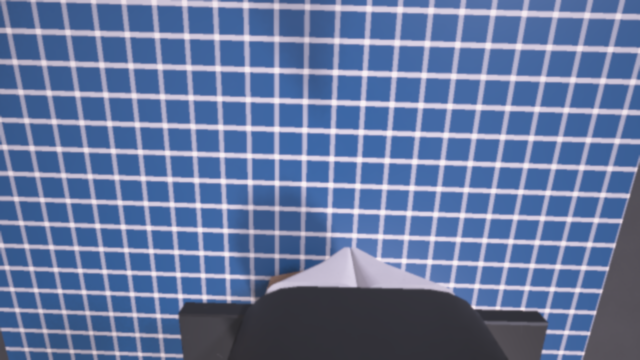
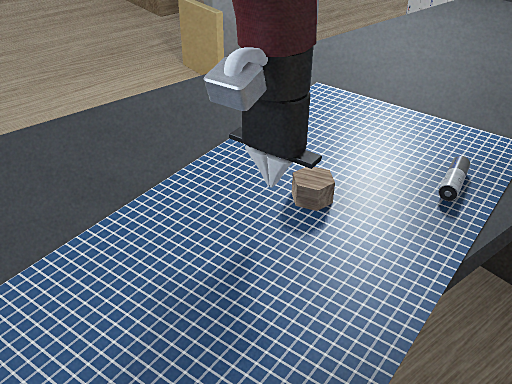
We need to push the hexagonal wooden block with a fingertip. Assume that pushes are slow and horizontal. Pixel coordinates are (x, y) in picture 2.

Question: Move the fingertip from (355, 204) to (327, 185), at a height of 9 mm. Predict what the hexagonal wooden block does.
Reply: It slides, and turns counterclockwise by about 40° (seen from above).
